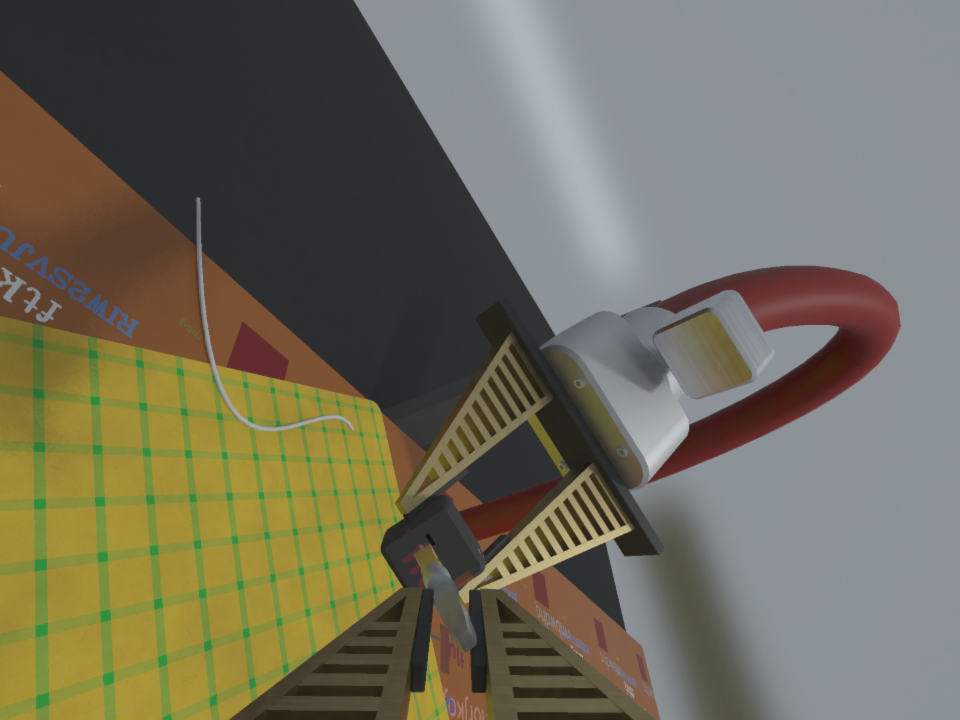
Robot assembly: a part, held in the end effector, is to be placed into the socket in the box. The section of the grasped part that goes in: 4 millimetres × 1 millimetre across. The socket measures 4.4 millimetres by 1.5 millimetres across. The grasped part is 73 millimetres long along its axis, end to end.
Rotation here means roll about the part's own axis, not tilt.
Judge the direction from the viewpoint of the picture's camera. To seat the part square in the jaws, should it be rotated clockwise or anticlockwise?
clockwise
